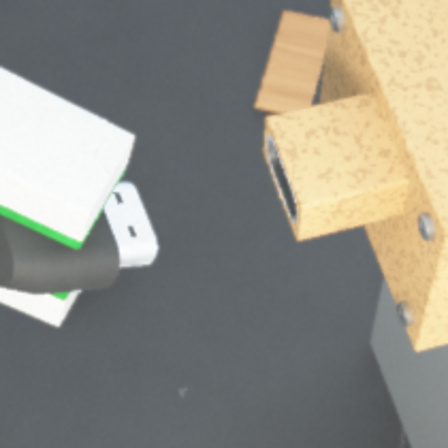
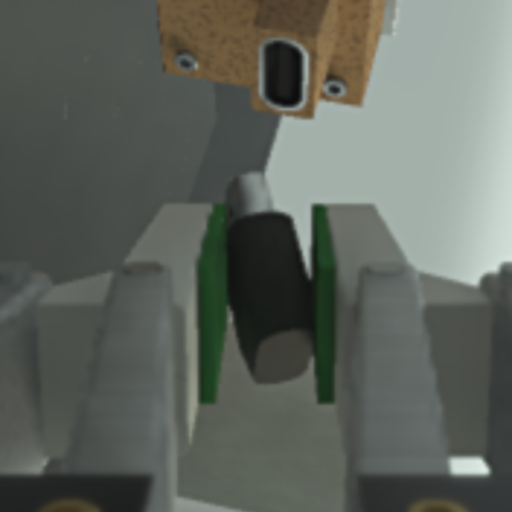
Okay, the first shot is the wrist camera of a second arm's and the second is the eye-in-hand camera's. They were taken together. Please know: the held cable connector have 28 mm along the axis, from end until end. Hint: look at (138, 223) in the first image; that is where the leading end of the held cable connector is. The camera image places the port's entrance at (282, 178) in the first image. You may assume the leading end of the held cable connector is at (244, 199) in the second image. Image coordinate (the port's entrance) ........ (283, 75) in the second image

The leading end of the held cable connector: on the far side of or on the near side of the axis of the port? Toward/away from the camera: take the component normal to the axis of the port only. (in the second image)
far side
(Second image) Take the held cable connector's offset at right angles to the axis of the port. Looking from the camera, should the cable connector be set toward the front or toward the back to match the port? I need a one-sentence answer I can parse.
It should be set toward the front.
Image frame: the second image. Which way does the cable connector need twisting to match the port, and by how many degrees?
Counterclockwise, 5°
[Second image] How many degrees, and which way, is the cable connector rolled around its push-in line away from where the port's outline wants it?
5° clockwise.
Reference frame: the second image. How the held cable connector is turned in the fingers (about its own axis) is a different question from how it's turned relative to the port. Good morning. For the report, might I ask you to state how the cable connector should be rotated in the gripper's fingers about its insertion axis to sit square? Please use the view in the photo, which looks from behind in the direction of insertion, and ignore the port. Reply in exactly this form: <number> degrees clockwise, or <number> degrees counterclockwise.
6 degrees counterclockwise
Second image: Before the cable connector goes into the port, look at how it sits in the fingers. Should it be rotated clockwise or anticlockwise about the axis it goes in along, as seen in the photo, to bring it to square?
It should be rotated anticlockwise.
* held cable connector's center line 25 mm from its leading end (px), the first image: (8, 234)
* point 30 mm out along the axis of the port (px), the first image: (116, 219)
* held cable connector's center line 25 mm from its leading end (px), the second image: (279, 339)
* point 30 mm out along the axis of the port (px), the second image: (239, 209)
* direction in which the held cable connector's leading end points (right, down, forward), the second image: [-0.22, -0.84, 0.49]
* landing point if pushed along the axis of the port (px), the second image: (282, 82)
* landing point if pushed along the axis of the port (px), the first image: (285, 187)
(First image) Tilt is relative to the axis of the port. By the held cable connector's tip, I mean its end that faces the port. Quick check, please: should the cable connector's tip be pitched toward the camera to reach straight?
Yes
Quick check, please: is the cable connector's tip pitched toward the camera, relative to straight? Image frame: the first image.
No
